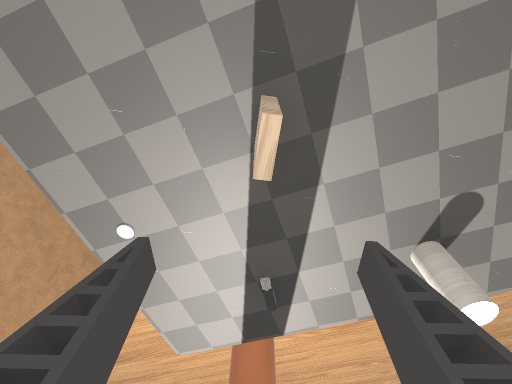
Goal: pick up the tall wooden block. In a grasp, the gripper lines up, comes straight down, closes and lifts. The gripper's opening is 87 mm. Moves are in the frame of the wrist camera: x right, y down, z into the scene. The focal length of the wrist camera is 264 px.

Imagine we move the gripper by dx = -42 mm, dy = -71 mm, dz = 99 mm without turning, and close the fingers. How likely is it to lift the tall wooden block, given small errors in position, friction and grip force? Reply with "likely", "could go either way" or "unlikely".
unlikely
